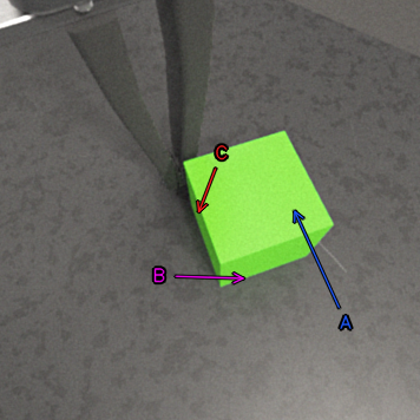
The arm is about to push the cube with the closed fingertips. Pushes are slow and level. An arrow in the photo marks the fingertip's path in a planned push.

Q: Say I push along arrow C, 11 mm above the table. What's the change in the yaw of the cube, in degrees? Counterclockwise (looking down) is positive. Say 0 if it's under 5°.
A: 28

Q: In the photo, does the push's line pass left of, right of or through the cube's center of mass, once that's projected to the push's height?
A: Left of it

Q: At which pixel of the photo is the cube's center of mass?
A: (250, 213)

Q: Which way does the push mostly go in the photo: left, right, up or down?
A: down
